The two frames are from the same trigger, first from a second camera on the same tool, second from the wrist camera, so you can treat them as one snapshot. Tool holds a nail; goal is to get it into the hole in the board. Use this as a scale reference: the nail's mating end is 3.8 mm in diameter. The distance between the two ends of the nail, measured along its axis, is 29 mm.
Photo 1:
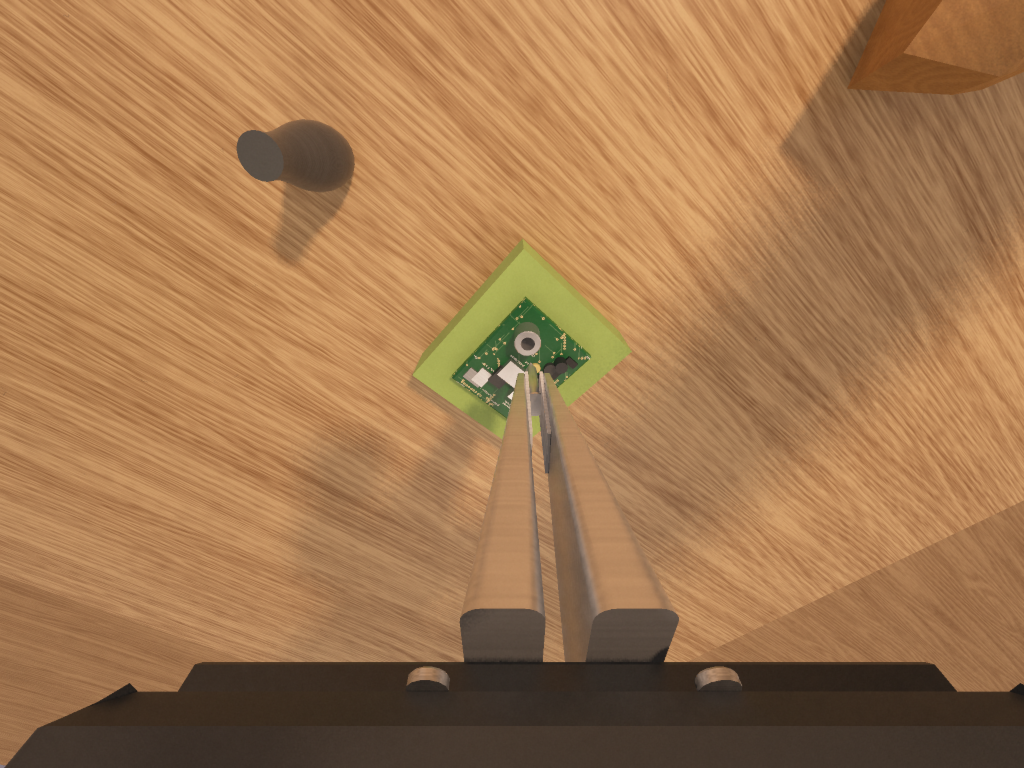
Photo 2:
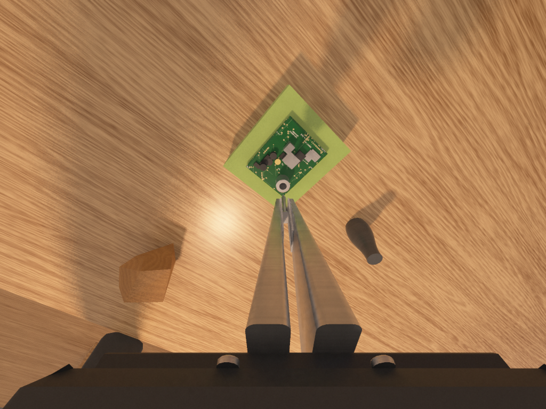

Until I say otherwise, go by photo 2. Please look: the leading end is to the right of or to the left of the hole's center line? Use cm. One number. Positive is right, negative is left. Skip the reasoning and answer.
-0.05

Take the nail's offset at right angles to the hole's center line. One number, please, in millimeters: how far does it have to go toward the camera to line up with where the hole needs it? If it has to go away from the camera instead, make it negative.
-0.9 mm

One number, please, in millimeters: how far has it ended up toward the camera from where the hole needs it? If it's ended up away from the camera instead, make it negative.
+0.9 mm
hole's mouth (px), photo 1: (527, 344)
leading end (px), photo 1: (530, 363)
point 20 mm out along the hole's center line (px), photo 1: (529, 366)
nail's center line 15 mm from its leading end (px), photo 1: (532, 382)
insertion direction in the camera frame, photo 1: [0.00, -0.50, 0.87]
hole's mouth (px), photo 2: (282, 186)
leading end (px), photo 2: (283, 194)
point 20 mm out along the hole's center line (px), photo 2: (284, 198)
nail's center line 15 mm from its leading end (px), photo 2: (284, 205)
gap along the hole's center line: 1.61 cm
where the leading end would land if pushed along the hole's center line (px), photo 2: (282, 185)
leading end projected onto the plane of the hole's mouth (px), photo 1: (529, 345)
